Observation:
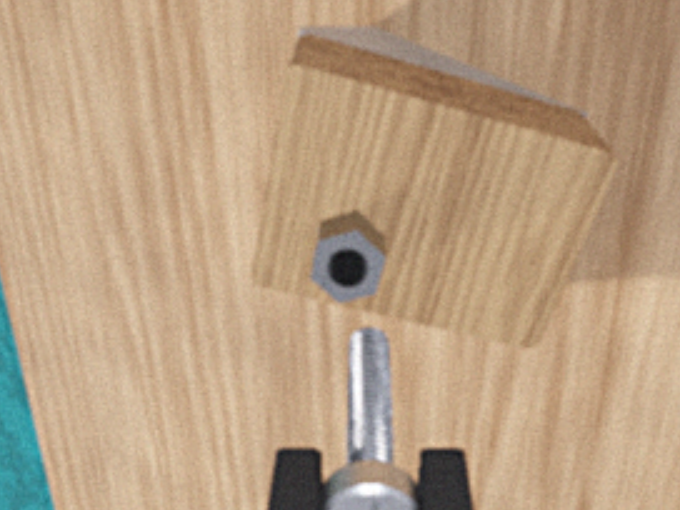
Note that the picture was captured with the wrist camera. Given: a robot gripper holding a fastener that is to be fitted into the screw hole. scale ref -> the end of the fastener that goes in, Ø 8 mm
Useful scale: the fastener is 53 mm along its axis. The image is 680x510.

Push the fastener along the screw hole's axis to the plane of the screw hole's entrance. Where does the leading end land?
(369, 267)

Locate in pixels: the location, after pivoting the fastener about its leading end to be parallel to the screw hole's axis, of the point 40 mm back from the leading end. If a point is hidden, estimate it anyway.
(369, 467)

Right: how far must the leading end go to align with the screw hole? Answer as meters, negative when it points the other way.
-0.0050

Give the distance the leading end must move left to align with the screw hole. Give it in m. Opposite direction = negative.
0.0050

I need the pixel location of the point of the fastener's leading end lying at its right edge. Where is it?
(388, 343)

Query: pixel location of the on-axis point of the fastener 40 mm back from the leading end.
(370, 470)

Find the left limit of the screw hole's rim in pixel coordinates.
(327, 267)

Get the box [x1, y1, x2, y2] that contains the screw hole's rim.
[327, 248, 368, 287]

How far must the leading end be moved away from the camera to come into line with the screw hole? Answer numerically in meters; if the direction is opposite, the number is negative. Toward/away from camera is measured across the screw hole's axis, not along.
0.0003

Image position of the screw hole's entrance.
(347, 268)

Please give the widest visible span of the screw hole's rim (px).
41 px

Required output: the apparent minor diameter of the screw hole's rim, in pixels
39 px
